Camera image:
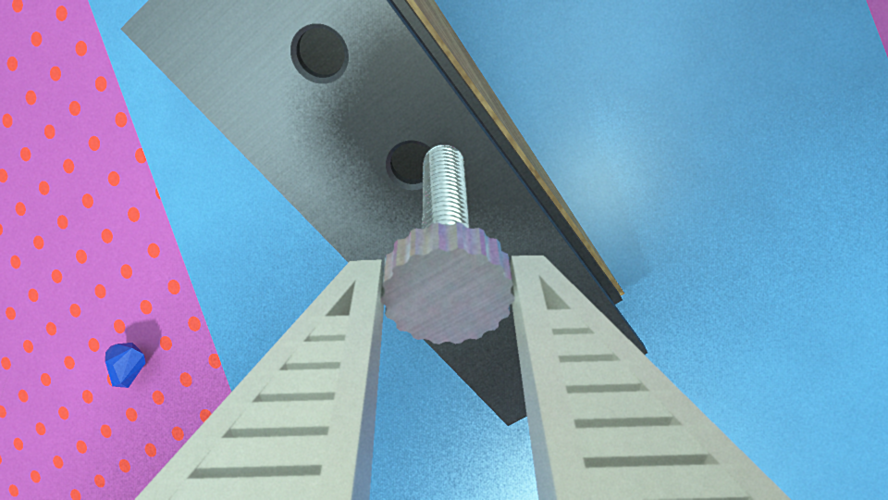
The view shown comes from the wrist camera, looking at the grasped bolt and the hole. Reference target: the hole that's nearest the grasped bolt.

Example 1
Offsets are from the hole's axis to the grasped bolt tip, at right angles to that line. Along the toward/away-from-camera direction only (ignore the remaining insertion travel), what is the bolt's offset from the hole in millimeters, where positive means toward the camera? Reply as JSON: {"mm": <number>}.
{"mm": 3}

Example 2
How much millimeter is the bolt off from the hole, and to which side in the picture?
6 mm to the right

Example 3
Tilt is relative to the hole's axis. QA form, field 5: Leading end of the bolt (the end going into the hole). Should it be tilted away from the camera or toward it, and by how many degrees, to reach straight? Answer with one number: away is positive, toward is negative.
10°

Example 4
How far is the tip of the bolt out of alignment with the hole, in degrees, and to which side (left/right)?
2 degrees, left

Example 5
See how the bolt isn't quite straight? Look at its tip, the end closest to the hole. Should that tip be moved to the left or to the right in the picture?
Right
